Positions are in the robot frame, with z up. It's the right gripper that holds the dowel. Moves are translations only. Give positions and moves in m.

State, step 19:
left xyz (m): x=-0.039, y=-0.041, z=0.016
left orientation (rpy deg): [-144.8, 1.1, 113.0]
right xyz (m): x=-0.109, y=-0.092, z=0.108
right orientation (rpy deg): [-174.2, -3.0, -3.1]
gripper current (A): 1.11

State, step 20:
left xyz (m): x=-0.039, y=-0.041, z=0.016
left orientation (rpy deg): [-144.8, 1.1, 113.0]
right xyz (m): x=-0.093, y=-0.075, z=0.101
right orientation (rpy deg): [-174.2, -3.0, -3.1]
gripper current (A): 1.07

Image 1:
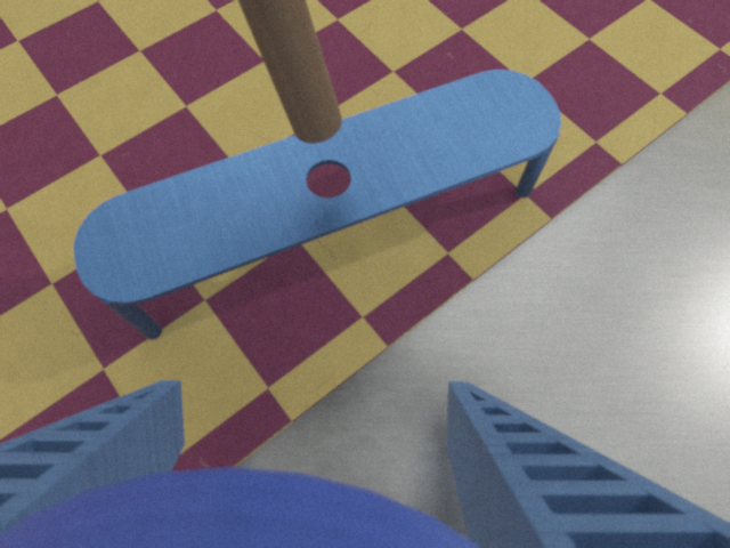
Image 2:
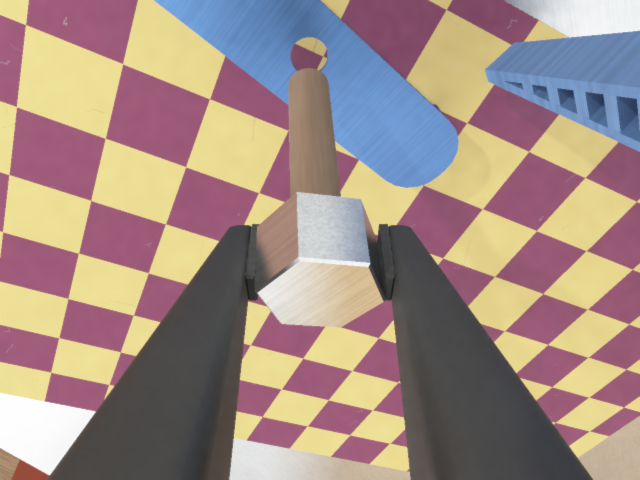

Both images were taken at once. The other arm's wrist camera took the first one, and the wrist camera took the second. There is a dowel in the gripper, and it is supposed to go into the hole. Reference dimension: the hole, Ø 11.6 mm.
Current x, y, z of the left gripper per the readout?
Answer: x=-0.039, y=-0.041, z=0.016
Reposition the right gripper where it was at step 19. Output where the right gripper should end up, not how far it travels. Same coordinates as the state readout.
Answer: x=-0.109, y=-0.092, z=0.108
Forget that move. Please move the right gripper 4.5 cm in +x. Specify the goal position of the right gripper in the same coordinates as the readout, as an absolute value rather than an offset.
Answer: x=-0.048, y=-0.075, z=0.101
